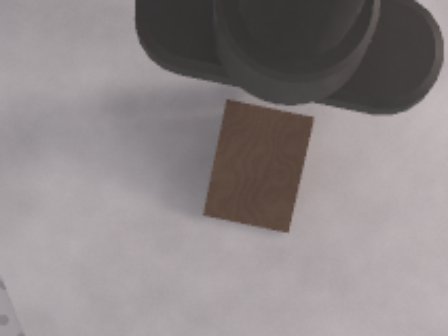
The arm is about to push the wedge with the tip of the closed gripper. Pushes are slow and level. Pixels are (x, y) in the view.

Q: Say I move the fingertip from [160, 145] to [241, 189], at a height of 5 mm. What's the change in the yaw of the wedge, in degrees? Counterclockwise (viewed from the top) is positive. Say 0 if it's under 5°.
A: 34
